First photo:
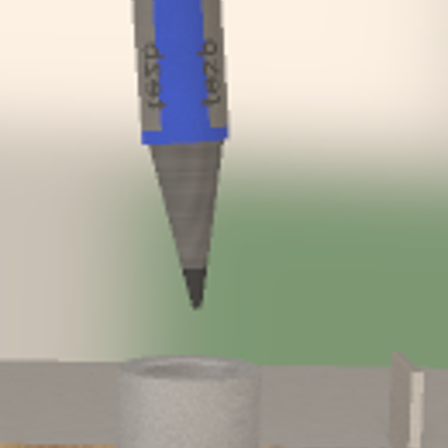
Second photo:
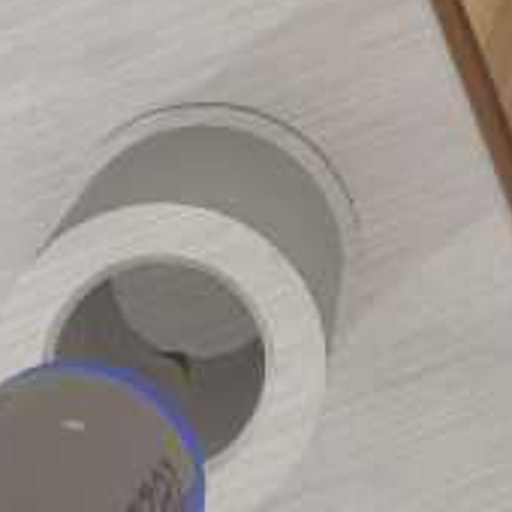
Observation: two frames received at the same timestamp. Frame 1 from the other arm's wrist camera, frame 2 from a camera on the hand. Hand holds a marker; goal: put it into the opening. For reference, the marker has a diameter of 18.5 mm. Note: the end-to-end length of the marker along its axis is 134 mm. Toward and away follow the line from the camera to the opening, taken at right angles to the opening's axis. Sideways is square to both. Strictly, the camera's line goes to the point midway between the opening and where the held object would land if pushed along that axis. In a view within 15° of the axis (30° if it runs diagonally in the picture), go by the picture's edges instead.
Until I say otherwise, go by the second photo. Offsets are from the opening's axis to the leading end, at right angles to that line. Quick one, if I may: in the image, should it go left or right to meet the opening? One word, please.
left
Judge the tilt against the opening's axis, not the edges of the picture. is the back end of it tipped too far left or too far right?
left
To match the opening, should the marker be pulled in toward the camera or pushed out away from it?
Pushed out
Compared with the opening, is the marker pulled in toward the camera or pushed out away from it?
Pulled in
